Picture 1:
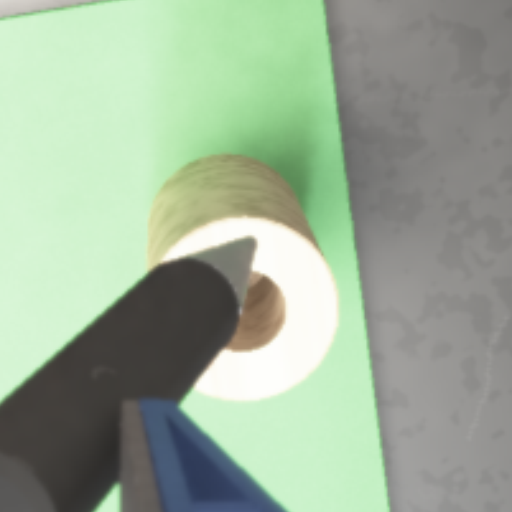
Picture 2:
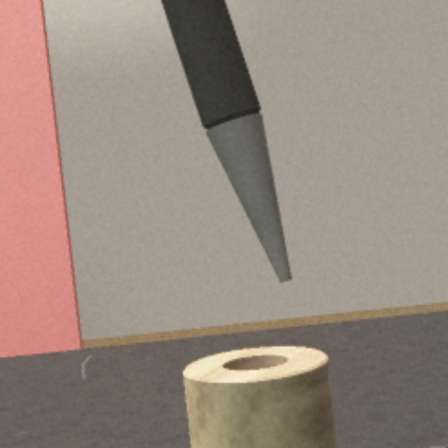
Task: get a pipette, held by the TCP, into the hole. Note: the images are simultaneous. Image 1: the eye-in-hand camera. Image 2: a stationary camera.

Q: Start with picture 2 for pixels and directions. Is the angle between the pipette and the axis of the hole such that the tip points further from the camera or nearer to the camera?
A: nearer

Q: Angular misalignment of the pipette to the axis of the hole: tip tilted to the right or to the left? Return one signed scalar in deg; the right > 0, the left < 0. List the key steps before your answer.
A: Tip at (286, 281)
50 mm back along its center line: (199, 19)
If it were straight, that would be at (259, 1)
The difference has a component of 61.7 px to the left
At about 5.6 px/mm, that's 61.7 / 5.6 = 11.0 mm
Its tail end leans asin(11.0 / 50) = 13° that way, so its tip points to the right
So: 13

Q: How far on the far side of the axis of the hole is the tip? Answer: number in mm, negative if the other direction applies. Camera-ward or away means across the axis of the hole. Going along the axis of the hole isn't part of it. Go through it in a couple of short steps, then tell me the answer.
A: Picture 2: tip at (286, 281), hole at (255, 362)
Picture 1: tip at (249, 243), hole at (242, 311)
Let g be the gap along the axis, d the offset away from picture 2's camera, and s the offset to the right in picture 2
s ≈ 6.8 mm
In picture 2 it looks 13.9 mm out along the axis: 0.98 g + 0.21 d = 13.9
In picture 1 it looks -7.9 mm out along the axis: 0.29 g - 0.89 d - 0.36 s = -7.9
Solving: g = 12.0 mm, d = 10.0 mm
So: 10.0

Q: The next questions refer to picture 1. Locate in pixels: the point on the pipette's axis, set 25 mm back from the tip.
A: (200, 294)

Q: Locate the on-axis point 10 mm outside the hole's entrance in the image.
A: (247, 333)

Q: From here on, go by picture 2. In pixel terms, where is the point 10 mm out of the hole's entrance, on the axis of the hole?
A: (249, 306)

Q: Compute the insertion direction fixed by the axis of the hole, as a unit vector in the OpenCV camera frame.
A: [0.10, 0.99, 0.12]

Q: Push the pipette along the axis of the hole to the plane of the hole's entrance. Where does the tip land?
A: (292, 346)

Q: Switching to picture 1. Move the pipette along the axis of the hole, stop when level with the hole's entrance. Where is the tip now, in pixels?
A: (243, 221)

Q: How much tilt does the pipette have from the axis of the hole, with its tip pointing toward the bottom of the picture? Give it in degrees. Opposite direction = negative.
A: 0

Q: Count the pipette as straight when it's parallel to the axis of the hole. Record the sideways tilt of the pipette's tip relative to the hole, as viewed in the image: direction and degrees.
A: Right, 16°

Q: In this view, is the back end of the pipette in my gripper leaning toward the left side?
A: Yes
